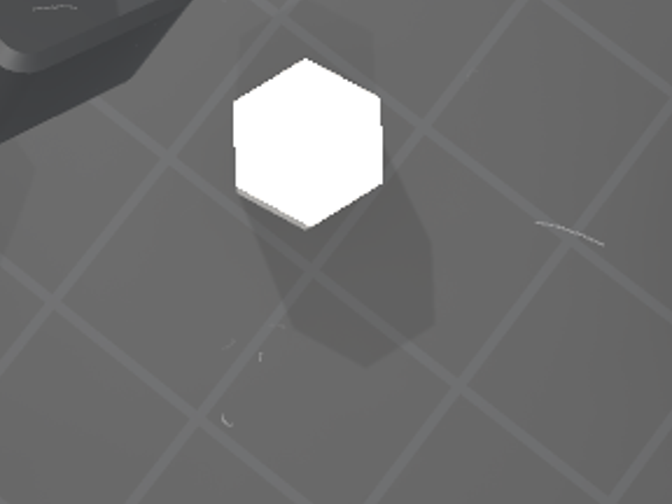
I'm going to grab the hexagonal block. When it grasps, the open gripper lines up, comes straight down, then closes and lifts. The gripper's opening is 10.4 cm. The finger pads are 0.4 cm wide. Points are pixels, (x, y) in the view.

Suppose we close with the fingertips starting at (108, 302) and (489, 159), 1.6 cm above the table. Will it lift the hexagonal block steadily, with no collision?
No.
